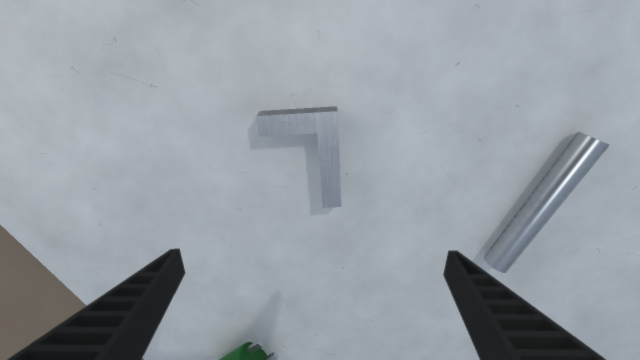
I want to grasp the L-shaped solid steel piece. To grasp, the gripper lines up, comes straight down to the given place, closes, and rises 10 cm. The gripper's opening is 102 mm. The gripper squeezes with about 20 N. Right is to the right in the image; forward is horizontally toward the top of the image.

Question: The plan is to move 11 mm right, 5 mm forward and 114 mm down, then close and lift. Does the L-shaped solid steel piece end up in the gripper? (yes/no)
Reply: yes

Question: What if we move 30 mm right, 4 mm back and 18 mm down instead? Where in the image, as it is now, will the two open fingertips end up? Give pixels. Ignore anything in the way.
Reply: (267, 242) and (498, 243)

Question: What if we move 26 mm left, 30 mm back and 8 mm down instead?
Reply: (144, 301) and (370, 303)
